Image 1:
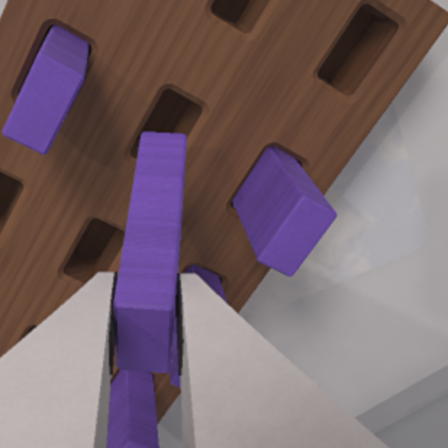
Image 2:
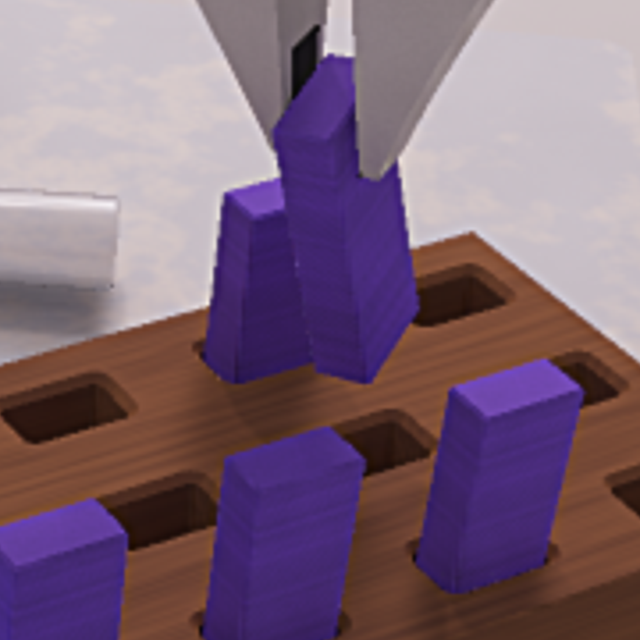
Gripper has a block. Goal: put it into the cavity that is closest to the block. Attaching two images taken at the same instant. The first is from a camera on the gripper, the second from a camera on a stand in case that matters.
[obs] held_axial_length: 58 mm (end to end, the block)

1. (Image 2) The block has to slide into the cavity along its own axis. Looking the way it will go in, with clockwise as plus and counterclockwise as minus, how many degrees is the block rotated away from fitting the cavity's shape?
-29°
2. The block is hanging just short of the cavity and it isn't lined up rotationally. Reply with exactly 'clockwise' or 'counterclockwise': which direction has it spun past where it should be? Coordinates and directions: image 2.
counterclockwise
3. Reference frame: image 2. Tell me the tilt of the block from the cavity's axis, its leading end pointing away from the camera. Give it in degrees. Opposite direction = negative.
13
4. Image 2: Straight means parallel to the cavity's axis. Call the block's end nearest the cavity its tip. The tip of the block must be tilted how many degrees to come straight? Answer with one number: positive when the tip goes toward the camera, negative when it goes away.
+13°
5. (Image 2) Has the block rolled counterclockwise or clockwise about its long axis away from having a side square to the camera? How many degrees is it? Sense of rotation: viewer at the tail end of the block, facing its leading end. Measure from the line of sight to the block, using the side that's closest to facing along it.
Clockwise, 33°
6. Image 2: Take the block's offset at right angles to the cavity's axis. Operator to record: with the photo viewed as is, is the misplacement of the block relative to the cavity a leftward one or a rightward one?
Leftward
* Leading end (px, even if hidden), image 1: (162, 166)
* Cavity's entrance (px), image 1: (166, 133)
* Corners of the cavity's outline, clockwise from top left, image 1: (166, 87), (206, 109), (166, 176), (127, 156)
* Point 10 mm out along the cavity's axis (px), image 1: (169, 144)
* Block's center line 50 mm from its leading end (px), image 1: (146, 311)
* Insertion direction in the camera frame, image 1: [-0.05, -0.48, 0.88]
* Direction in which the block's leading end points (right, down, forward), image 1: [0.08, -0.70, 0.70]
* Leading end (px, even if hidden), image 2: (367, 341)
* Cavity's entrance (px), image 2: (367, 445)
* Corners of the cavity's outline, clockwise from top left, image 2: (297, 442), (396, 411), (436, 448), (336, 479)
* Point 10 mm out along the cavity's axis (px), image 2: (374, 401)
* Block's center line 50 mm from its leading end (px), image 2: (334, 132)
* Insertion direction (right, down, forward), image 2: [-0.02, 0.76, 0.65]
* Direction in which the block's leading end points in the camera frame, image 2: [0.25, 0.62, 0.74]
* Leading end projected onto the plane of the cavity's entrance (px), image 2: (350, 444)
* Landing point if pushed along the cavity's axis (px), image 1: (157, 139)
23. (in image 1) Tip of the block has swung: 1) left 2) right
2
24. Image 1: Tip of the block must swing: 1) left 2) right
1
